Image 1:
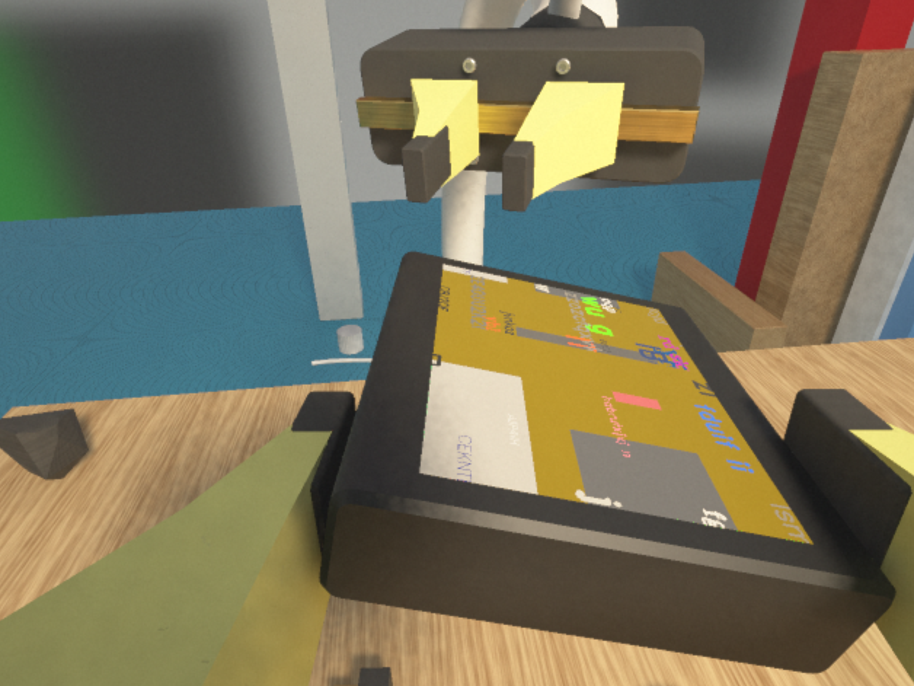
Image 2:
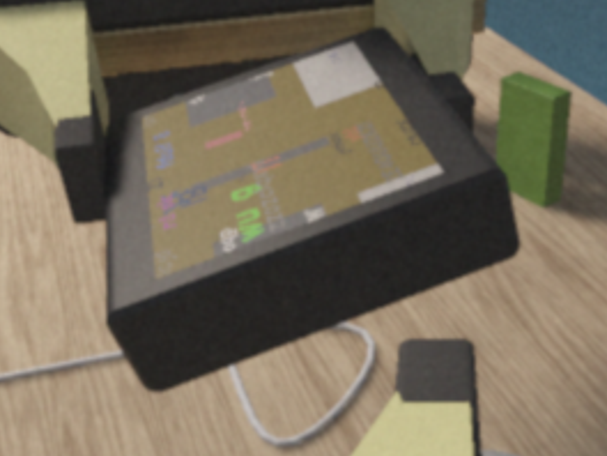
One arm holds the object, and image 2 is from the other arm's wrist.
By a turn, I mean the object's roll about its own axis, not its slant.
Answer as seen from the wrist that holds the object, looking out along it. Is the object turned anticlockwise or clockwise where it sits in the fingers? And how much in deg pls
13.6 degrees clockwise
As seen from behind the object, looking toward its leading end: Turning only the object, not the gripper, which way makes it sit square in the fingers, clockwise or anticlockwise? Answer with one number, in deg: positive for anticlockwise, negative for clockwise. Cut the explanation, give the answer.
13.6
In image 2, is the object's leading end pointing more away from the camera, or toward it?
Toward
